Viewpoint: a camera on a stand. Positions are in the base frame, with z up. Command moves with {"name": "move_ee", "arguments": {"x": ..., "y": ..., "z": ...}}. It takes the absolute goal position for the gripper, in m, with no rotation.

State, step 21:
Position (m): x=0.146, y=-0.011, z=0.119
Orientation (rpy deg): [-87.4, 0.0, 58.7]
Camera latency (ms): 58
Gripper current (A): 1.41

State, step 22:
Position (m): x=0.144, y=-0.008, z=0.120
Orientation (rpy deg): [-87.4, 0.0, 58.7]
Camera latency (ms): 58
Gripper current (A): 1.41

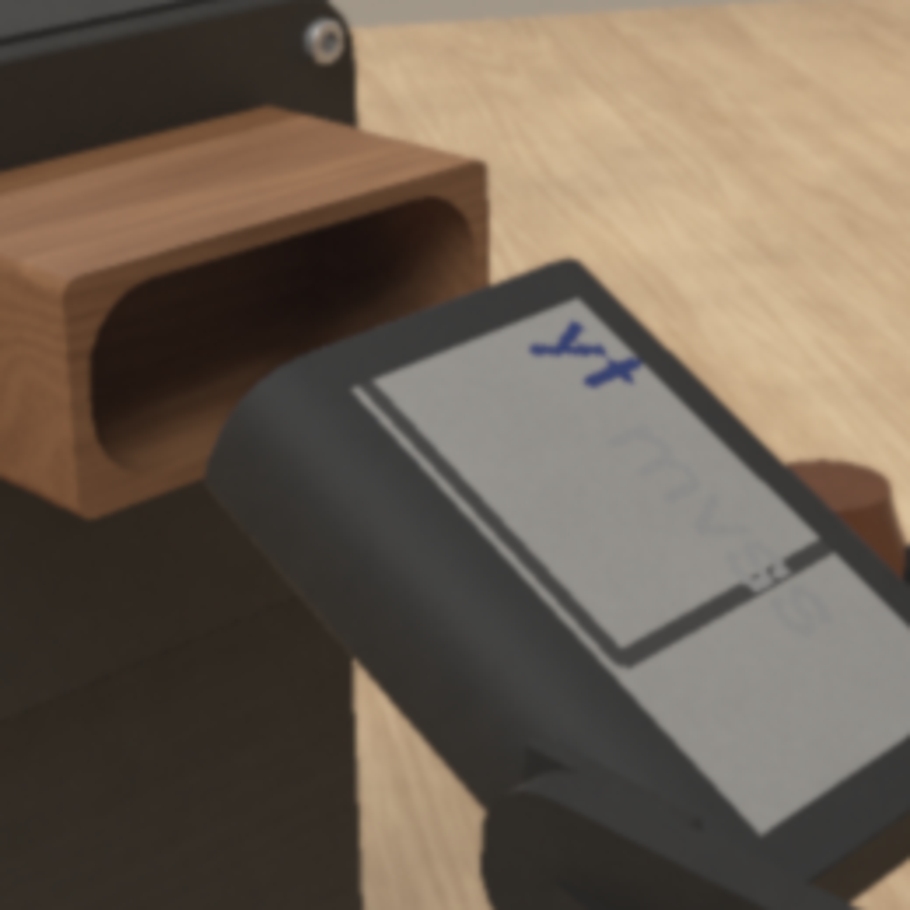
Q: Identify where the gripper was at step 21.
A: x=0.146, y=-0.011, z=0.119
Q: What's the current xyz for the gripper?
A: x=0.144, y=-0.008, z=0.120
